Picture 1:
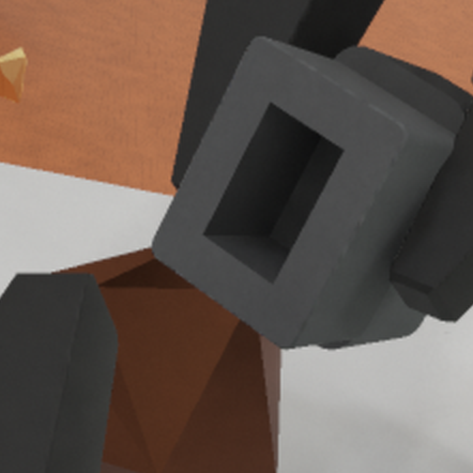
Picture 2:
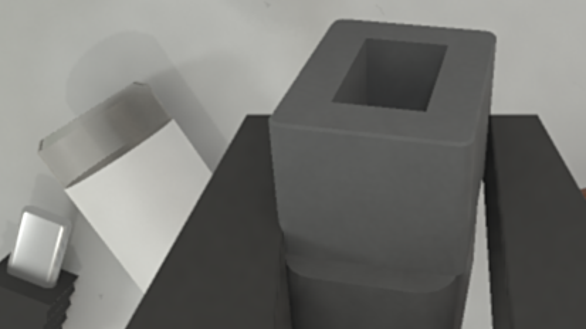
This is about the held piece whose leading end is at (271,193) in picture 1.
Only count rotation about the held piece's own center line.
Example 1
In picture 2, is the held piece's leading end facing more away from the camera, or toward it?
Toward
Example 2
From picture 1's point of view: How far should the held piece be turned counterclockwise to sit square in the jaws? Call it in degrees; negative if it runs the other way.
12
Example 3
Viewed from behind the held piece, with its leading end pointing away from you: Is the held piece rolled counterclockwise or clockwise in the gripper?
Counterclockwise
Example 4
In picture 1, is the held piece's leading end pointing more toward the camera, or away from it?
Toward
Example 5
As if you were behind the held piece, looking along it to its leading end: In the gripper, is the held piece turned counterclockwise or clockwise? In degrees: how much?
Counterclockwise, 12°
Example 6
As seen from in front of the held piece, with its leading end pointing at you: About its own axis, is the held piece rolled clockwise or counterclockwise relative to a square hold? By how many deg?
Clockwise, 12°
